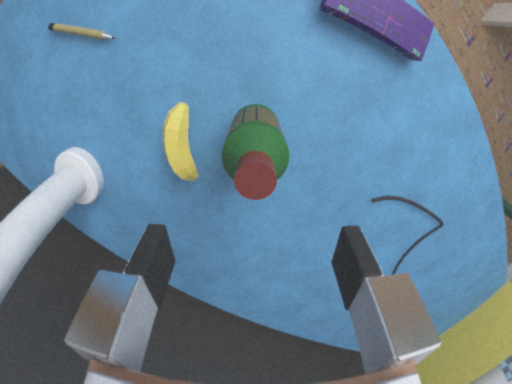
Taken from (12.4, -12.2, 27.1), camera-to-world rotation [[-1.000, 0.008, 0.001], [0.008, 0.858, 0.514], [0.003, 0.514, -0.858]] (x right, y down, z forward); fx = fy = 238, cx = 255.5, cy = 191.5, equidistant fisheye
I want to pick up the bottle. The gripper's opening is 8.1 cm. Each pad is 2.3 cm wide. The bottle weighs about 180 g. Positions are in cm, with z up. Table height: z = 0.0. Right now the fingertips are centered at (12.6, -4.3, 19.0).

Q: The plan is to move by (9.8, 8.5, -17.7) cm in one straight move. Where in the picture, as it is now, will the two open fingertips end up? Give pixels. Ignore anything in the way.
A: (154, 198) and (211, 199)

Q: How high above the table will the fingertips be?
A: 1.3 cm

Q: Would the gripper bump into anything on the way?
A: No

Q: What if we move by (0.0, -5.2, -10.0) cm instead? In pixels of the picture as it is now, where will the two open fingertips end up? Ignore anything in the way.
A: (200, 100) and (306, 101)

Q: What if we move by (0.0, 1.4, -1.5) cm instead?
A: (183, 244) and (324, 245)

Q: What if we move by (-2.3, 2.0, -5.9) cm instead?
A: (230, 209) and (339, 209)

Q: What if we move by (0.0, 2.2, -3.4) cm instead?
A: (192, 233) and (316, 234)

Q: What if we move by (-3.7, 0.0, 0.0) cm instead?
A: (246, 245) and (398, 240)

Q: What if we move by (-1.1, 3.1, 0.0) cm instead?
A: (202, 284) and (342, 282)

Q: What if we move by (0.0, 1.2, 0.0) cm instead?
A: (176, 260) and (331, 261)

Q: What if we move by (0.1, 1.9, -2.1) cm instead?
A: (185, 243) and (319, 244)
